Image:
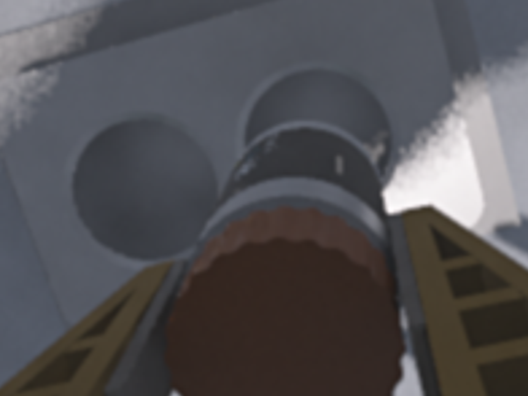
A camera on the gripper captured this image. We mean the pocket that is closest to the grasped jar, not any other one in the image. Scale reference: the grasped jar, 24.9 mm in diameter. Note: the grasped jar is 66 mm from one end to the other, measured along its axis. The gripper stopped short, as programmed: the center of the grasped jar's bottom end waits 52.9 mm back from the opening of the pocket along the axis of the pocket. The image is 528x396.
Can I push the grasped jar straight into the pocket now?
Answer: Yes. It's lined up and straight, so slide it straight in.
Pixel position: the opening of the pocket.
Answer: (317,144)
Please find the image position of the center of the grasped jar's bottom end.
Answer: (306,193)
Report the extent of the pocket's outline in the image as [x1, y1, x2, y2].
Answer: [243, 70, 391, 215]
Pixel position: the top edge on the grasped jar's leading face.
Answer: (306,131)
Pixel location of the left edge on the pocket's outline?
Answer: (243,144)
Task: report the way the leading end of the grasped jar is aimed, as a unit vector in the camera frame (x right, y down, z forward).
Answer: [0.00, -0.24, 0.97]
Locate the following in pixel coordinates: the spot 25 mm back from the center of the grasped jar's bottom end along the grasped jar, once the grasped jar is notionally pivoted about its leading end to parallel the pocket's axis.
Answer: (300,237)
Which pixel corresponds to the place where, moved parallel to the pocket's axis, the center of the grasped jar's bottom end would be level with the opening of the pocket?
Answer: (315,134)
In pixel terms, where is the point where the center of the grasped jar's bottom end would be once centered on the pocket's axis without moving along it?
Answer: (310,206)
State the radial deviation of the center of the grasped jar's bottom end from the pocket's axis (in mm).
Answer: 2.2
